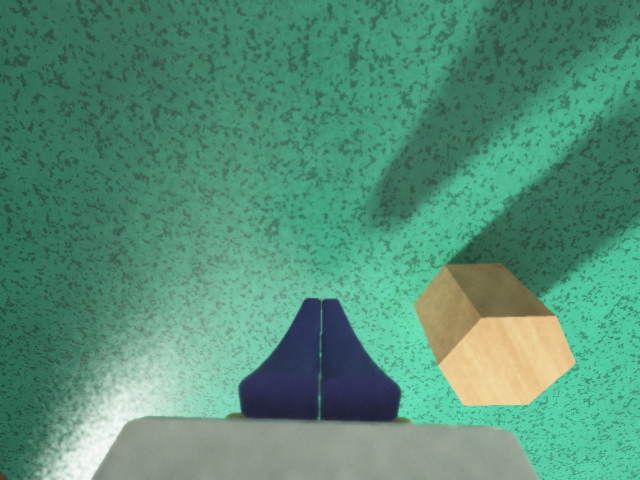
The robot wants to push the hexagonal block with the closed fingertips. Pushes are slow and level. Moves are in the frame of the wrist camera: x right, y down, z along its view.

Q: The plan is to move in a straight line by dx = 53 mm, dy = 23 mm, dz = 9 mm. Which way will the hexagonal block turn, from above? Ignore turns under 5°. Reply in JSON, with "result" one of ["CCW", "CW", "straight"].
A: {"result": "CCW"}

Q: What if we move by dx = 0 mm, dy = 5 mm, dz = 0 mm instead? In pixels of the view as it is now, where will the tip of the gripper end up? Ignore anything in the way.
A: [321, 324]

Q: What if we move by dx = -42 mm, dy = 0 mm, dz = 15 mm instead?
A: [225, 304]

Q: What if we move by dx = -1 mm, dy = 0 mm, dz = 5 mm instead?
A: [319, 309]

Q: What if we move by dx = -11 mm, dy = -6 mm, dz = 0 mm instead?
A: [293, 297]

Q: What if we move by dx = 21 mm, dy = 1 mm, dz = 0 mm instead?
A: [375, 314]
